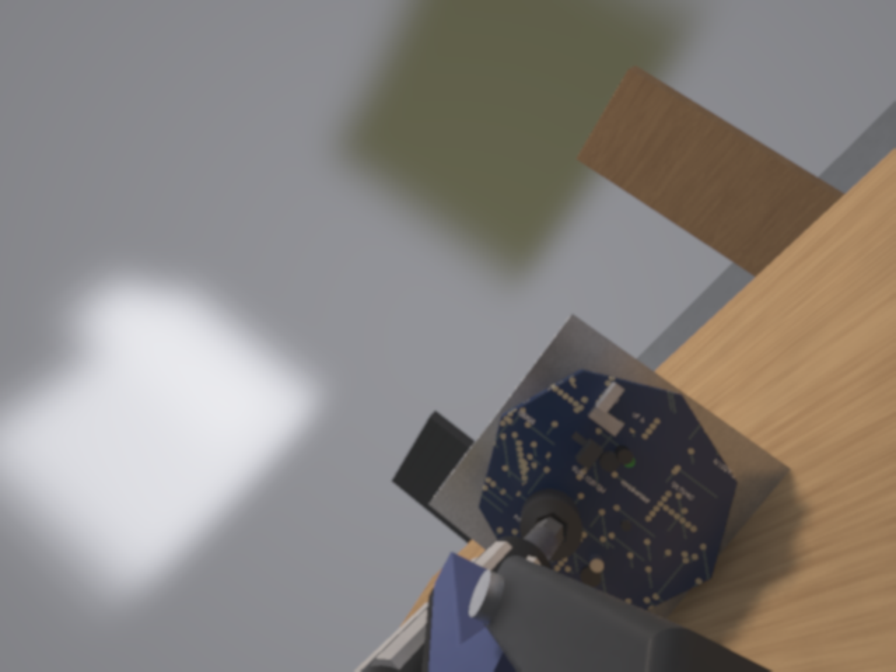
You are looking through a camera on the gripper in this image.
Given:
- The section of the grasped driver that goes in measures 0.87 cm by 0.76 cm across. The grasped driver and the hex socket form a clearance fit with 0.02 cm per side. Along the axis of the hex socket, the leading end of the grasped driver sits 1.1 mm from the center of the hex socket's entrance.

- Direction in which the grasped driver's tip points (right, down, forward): [0.43, 0.02, 0.90]
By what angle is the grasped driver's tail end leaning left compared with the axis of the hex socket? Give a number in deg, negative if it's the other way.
+15
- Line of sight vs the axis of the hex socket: 20°
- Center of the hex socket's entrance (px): (551, 529)
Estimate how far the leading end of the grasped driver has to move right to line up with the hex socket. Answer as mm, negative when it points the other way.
0
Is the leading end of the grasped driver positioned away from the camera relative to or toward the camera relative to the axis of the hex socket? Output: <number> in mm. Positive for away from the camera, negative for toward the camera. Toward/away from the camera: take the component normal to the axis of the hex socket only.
0
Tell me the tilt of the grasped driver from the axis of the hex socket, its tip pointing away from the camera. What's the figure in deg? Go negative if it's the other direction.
+1
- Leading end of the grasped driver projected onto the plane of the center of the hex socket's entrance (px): (551, 529)
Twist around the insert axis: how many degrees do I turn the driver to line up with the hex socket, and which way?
10°, clockwise
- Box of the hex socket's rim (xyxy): [537, 515, 564, 543]
